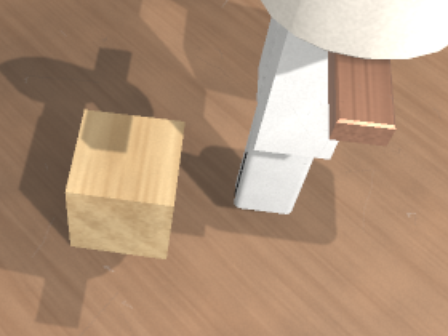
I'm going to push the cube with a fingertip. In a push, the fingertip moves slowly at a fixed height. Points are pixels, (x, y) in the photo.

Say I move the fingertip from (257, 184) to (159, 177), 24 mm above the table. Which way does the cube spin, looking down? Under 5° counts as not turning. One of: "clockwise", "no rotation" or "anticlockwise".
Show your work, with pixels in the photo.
In the photo, it goes mostly left.
The center of mass is at (126, 185). Projected to the push's height, it's at (126, 176).
The push's line passes through the center of mass.
Pushing left, through the center of mass, slides it with almost no turn.
Answer: no rotation
